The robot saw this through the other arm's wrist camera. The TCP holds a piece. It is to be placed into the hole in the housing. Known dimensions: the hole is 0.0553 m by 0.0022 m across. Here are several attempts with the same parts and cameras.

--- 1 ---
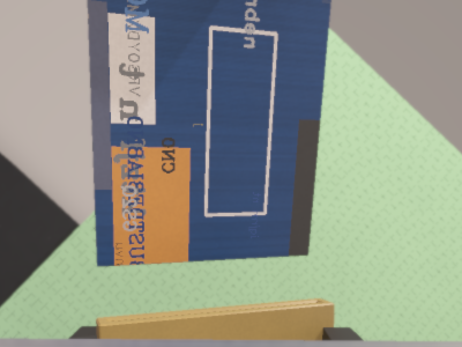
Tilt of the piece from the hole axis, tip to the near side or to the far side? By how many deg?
Far side, 9°
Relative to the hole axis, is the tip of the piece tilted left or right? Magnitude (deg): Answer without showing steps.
Left, 3°
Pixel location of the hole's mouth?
[220, 309]
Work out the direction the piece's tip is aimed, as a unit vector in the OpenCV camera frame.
[-0.03, 0.96, 0.29]
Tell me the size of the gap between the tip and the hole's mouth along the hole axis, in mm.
12.6 mm

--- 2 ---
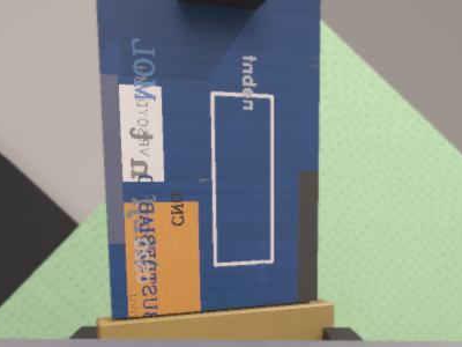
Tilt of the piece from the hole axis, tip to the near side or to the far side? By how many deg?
0°
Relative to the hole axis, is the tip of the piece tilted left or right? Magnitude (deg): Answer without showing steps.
0°
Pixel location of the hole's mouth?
[220, 309]
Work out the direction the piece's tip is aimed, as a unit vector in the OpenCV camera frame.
[0.02, 0.99, 0.14]
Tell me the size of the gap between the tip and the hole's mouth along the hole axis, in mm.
0.2 mm

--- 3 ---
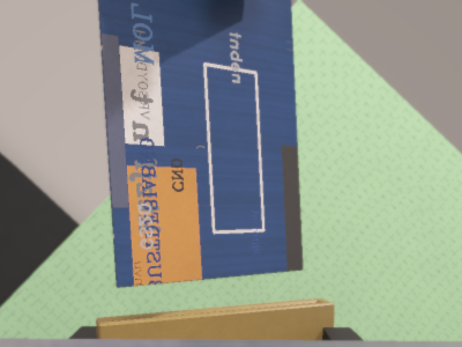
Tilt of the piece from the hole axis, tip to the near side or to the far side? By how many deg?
Near side, 5°
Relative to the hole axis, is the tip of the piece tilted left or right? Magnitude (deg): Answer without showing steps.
Right, 2°
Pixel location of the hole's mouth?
[220, 309]
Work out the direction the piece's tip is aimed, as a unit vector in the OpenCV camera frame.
[0.05, 1.00, 0.05]
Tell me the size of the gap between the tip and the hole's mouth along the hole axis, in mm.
8.1 mm

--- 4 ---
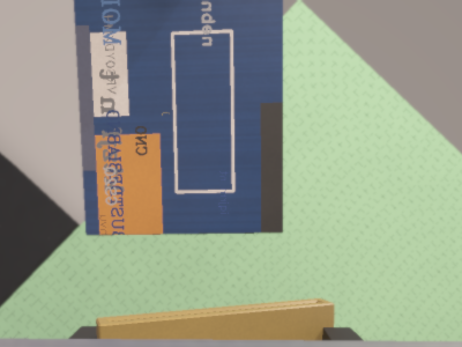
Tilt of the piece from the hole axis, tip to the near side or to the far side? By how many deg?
0°
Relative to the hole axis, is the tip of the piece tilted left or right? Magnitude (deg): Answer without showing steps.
0°
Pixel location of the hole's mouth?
[220, 309]
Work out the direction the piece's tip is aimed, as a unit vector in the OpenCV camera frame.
[0.02, 0.99, 0.14]
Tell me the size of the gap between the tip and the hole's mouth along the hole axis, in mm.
18.2 mm

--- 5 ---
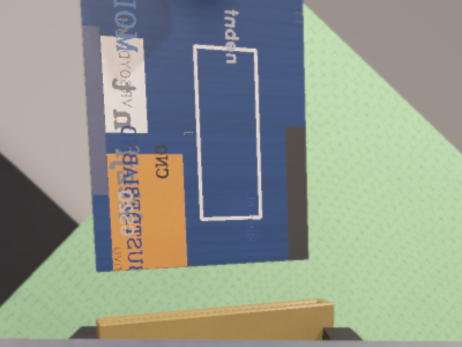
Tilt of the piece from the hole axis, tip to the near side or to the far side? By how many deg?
Near side, 3°
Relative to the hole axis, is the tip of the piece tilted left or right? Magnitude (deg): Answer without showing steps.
Right, 1°
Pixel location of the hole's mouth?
[220, 309]
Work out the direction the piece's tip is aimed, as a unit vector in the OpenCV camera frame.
[0.04, 1.00, 0.09]
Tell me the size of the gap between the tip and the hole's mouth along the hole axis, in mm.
11.4 mm
